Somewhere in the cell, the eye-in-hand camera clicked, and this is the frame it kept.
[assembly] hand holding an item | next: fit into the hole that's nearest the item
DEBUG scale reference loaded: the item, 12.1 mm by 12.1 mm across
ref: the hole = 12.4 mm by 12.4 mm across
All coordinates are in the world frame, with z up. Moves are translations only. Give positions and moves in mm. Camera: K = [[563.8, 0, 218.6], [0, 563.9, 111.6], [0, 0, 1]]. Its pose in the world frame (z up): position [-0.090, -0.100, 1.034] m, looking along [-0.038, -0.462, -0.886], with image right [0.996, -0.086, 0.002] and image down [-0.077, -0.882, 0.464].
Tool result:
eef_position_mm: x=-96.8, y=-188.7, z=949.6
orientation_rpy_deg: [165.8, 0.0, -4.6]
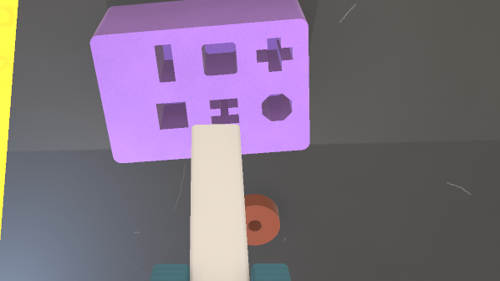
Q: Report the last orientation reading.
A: [165.8, 0.0, -4.6]
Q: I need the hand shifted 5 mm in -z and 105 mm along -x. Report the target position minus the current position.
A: x=-105.0, y=0.0, z=-5.0
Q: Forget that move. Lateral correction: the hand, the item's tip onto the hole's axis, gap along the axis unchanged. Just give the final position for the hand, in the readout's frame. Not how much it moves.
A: x=-96.1, y=-194.0, z=949.6
